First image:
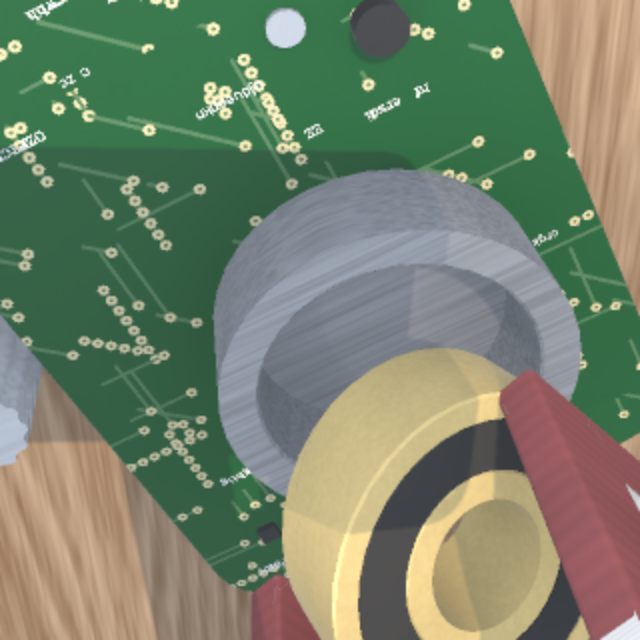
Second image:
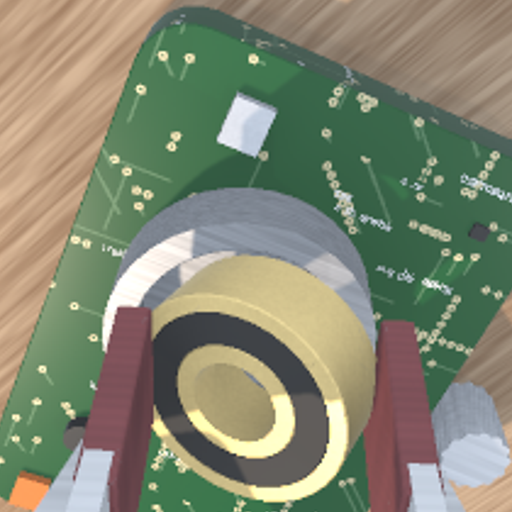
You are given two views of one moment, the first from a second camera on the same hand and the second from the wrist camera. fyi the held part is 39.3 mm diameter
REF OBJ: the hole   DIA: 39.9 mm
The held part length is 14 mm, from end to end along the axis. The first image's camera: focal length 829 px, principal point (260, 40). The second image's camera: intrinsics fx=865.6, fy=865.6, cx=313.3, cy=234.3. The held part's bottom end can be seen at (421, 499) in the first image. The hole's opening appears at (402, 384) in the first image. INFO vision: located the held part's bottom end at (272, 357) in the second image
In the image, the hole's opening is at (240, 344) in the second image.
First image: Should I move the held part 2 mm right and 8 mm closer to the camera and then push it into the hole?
No. Swing the held part's back end 21° left and 15° farther from the camera, pivoting on its leading end. Then make that move, and slide it straight in.
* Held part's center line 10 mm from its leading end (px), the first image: (467, 545)
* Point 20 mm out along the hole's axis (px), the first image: (445, 515)
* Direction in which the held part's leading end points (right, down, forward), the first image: [-0.36, -0.02, 0.93]
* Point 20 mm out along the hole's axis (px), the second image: (235, 414)
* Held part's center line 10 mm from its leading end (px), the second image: (245, 389)
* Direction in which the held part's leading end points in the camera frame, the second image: [0.41, -0.41, 0.82]
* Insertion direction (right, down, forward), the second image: [-0.03, -0.47, 0.88]
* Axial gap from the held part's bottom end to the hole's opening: 11 mm
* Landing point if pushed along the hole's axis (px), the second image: (273, 320)
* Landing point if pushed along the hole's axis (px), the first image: (399, 428)
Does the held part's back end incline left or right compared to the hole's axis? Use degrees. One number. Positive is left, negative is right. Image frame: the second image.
+26
